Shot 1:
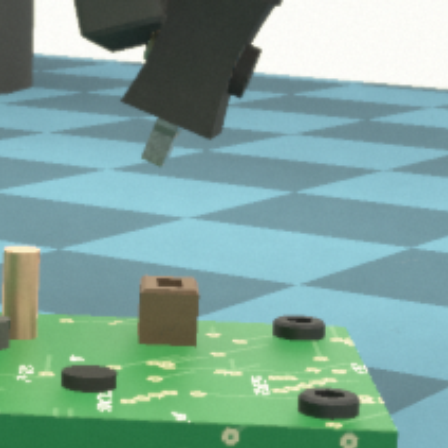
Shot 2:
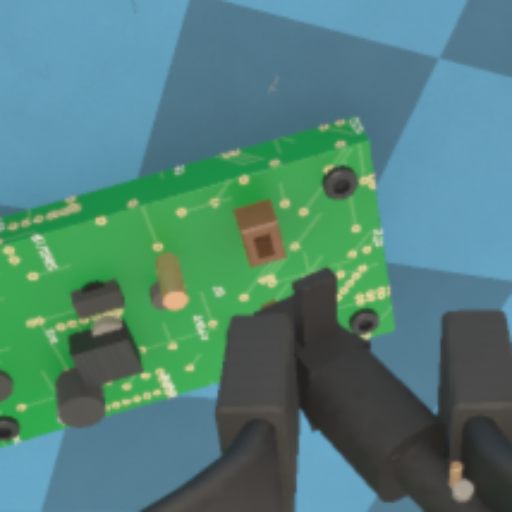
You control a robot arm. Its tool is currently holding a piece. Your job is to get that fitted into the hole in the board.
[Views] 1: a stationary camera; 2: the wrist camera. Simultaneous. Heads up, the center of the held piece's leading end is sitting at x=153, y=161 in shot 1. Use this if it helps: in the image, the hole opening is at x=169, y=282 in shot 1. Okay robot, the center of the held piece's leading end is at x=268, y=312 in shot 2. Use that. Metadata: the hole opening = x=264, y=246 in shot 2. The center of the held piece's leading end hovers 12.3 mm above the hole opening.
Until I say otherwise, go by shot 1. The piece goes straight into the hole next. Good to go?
Not yet. Swing the piece's back end 20° left, pivoting on its tip. Roll it 9° counterclockwise, as seen from its back end. Shift the piece 2.3 mm right and 1.3 mm away from the camera. Then guide it straight in.

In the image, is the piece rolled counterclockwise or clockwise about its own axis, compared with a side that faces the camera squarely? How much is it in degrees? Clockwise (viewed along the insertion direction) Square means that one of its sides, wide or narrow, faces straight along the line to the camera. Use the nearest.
clockwise, 5°

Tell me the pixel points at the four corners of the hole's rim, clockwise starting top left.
x=156, y=278, x=181, y=279, x=182, y=287, x=157, y=286

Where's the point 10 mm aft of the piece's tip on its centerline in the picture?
x=193, y=65

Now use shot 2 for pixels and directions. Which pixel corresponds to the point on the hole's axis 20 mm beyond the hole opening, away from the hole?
x=294, y=339

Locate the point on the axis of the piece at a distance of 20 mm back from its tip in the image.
x=348, y=395

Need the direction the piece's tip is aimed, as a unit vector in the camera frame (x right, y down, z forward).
[-0.57, -0.60, 0.57]

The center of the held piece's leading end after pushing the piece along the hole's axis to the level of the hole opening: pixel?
x=251, y=256

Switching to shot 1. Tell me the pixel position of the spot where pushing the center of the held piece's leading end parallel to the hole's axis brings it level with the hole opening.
x=146, y=284
